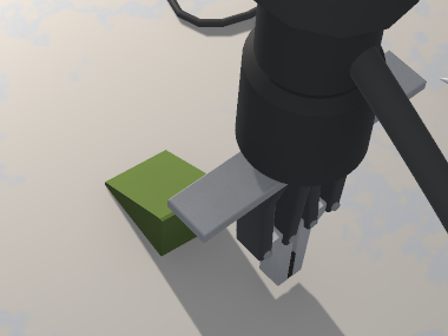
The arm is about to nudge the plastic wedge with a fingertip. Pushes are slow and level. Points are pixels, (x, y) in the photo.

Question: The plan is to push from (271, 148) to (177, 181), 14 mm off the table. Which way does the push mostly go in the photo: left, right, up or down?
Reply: left

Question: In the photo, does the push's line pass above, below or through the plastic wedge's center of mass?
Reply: Above it

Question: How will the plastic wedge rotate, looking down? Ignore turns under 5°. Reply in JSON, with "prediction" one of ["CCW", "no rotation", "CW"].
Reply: {"prediction": "CCW"}
